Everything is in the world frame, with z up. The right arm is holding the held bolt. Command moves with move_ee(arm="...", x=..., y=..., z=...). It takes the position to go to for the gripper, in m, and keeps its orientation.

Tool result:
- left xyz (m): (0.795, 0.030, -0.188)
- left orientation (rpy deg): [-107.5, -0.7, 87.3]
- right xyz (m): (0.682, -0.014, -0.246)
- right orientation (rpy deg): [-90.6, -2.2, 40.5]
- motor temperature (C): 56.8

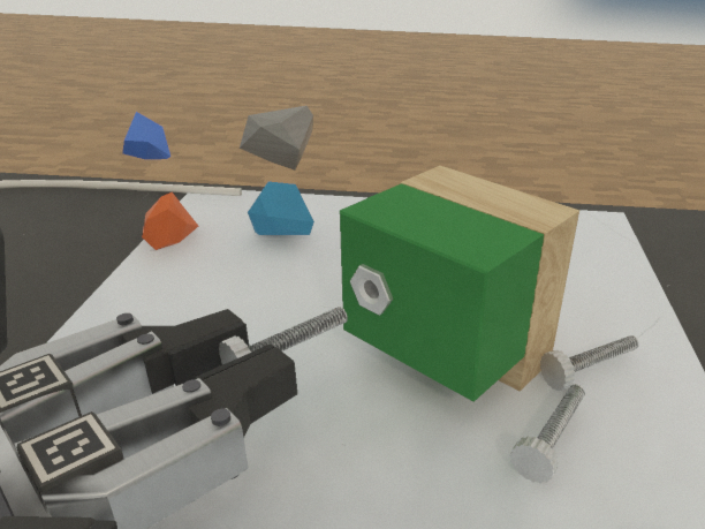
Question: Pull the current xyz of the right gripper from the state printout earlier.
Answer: (0.682, -0.014, -0.246)

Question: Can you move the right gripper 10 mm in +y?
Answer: move_ee(arm="right", x=0.682, y=-0.004, z=-0.246)
